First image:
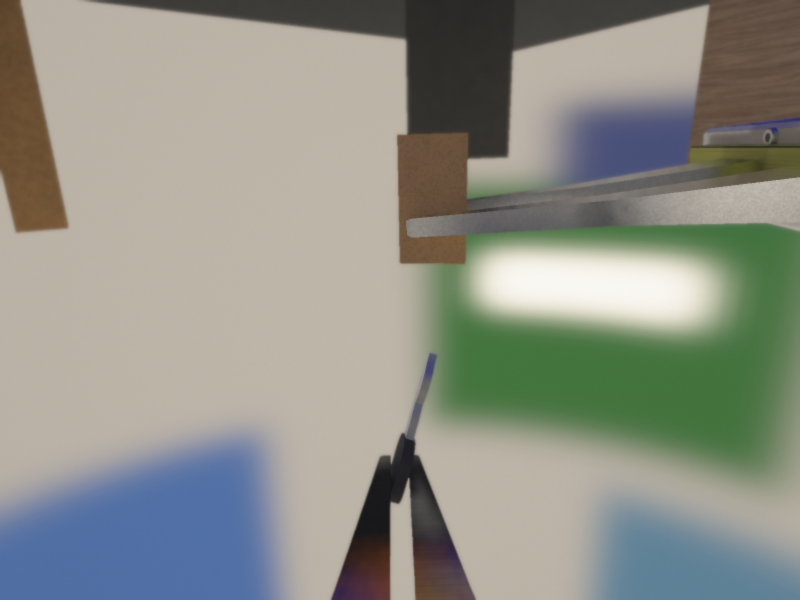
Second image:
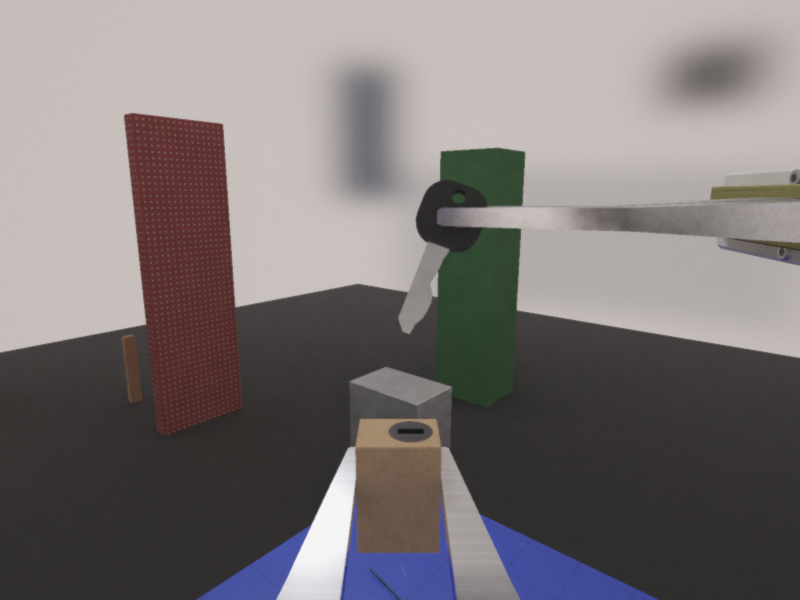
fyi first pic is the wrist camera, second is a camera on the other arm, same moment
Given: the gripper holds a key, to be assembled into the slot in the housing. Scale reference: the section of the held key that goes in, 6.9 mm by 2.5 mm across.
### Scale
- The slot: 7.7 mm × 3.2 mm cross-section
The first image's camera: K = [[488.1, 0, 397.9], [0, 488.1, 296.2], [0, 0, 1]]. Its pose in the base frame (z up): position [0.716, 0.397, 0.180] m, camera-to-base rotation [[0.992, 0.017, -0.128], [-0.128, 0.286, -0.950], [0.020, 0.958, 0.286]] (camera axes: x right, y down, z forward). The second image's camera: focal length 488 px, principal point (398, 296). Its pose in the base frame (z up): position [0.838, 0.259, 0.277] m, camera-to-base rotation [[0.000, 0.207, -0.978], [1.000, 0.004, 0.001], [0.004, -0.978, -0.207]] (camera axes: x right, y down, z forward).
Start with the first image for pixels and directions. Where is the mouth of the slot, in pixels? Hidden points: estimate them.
(432, 257)
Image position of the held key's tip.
(433, 353)
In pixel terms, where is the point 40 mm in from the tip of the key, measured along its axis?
(395, 483)
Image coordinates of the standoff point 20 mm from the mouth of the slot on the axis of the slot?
(432, 324)
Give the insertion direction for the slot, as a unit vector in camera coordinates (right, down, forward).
[-0.02, -0.96, -0.29]
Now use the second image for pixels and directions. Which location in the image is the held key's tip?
(406, 332)
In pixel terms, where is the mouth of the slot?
(410, 431)
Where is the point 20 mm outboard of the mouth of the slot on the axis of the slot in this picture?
(411, 365)
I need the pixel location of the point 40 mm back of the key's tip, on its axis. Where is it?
(457, 200)
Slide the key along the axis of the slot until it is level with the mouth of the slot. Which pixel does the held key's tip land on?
(405, 431)
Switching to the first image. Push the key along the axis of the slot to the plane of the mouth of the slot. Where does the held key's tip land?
(433, 256)
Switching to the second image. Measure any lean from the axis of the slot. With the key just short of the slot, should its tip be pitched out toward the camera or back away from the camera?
Back away from the camera
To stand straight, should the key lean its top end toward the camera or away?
toward
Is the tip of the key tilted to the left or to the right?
The tip is tilted to the left.
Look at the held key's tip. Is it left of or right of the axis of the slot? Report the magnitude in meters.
left, 0.001 m
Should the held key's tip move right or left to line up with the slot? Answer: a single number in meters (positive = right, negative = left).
+0.001
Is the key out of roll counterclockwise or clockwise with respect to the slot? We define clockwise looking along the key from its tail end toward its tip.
clockwise
